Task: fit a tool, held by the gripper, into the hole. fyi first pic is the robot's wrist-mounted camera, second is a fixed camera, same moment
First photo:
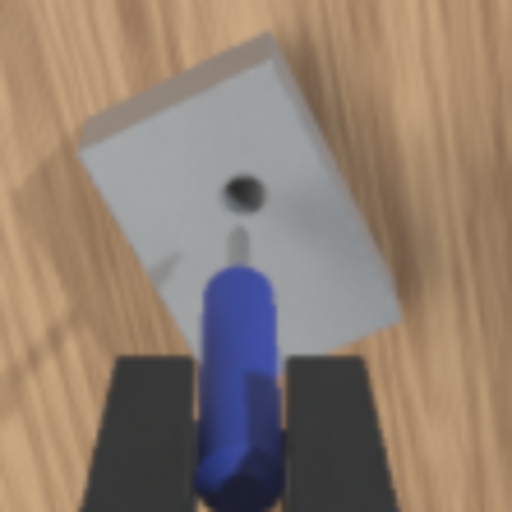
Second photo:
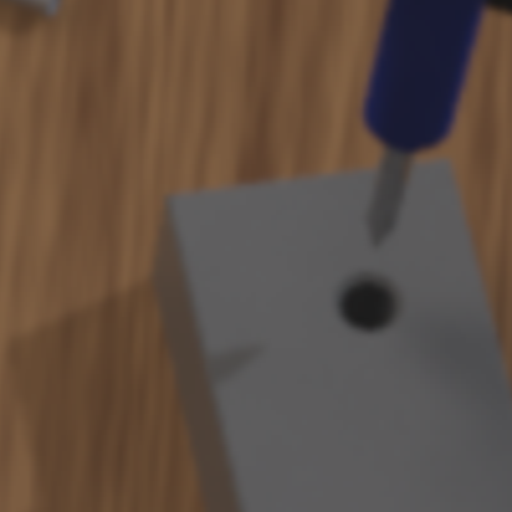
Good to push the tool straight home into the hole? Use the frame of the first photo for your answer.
Yes. It's lined up and straight, so guide it straight in.
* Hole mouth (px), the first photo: (244, 198)
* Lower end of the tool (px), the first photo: (238, 225)
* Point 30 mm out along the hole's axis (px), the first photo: (244, 284)
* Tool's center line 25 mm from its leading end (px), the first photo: (238, 303)
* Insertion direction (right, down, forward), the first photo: [0.00, -0.46, 0.89]
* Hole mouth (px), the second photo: (369, 302)
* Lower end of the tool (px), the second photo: (375, 245)
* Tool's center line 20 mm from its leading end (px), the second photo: (403, 135)
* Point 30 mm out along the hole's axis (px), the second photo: (410, 137)
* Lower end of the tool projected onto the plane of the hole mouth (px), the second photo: (361, 300)
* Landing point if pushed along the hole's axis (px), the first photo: (238, 197)
